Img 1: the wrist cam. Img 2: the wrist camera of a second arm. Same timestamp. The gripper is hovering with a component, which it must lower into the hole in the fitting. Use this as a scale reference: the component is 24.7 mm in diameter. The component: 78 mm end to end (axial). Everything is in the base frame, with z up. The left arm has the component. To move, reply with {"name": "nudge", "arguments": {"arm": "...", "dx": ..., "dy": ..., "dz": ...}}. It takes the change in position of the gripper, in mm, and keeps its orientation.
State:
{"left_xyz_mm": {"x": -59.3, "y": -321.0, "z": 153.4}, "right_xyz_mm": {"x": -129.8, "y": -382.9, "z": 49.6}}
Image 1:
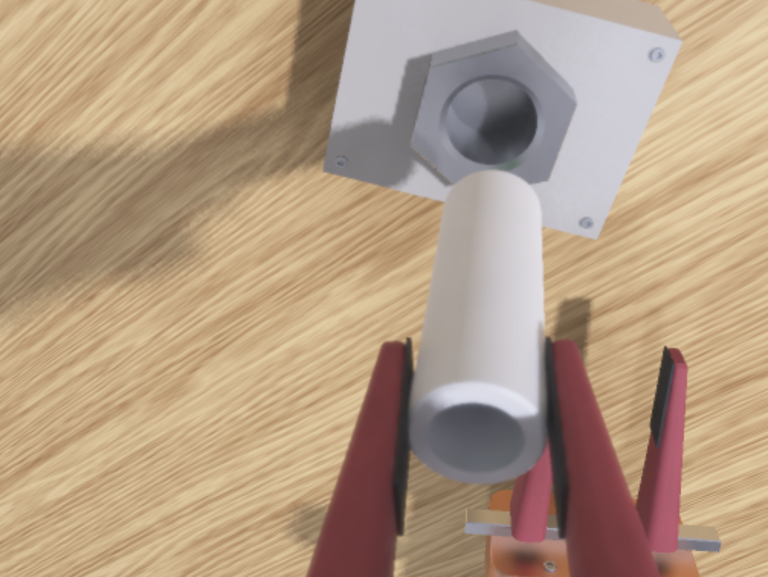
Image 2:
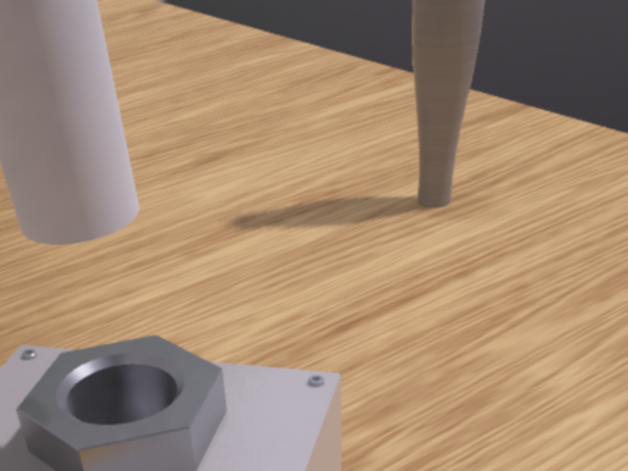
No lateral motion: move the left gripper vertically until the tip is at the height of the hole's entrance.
{"name": "nudge", "arguments": {"arm": "left", "dx": 0.0, "dy": 0.0, "dz": -44.5}}
